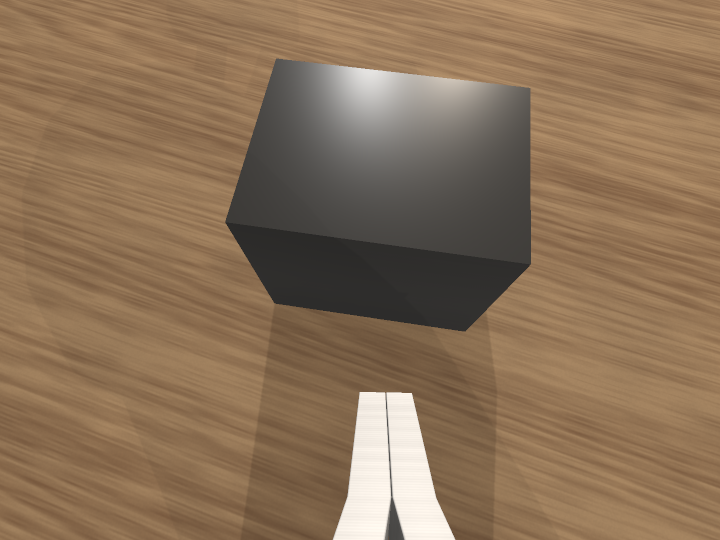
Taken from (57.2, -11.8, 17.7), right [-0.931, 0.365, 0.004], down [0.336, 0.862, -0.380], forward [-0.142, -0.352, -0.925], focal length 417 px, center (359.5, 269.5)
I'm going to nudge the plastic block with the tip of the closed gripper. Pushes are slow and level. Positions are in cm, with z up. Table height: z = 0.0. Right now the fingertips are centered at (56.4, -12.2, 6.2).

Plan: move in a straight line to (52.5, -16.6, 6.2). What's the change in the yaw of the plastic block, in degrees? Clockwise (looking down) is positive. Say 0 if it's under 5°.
-17
